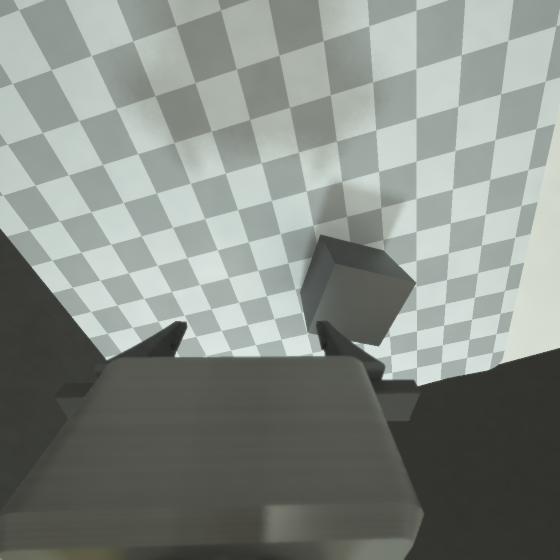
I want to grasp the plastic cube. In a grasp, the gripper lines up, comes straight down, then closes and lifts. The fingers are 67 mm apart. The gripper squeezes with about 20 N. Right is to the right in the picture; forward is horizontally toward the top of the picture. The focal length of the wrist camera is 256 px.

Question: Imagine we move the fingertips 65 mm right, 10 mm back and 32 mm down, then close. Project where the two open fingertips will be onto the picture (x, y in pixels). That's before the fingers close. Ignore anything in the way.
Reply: [305, 303] and [405, 303]

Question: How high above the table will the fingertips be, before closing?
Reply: 51 mm

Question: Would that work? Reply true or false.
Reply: true
